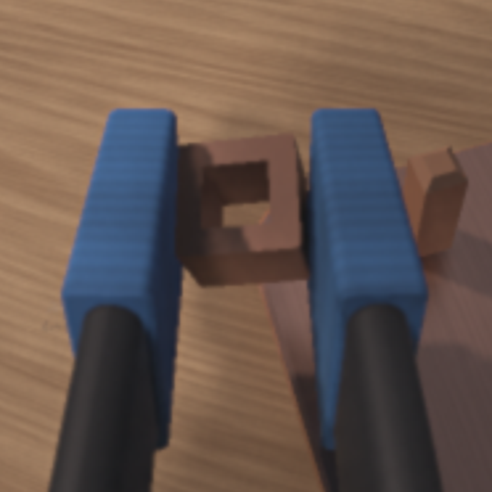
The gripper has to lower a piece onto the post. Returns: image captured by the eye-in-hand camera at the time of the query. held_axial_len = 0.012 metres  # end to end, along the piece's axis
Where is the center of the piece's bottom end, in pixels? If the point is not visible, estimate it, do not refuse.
(253, 231)
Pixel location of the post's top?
(439, 163)
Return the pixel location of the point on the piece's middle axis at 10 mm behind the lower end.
(239, 201)
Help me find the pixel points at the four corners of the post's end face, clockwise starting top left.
(422, 156), (446, 149), (456, 170), (432, 177)
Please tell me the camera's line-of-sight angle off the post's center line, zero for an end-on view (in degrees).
37.2
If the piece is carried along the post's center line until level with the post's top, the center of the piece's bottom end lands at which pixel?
(254, 240)
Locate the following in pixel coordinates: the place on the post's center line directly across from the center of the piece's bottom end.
(441, 154)
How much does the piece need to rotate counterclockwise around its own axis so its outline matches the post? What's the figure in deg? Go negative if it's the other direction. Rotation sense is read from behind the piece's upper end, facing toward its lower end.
14.2
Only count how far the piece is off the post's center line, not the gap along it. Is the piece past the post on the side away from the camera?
No
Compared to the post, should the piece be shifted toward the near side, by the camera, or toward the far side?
Toward the far side, 14.3 mm.
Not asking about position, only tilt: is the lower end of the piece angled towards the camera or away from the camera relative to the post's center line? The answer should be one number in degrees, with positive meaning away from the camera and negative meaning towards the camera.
10.8
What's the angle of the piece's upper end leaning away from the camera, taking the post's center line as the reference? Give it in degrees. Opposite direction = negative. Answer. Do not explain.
-10.8
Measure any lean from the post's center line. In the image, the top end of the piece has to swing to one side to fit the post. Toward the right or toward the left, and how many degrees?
Toward the right, 5.3°
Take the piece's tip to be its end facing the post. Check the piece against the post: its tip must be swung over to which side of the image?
Left
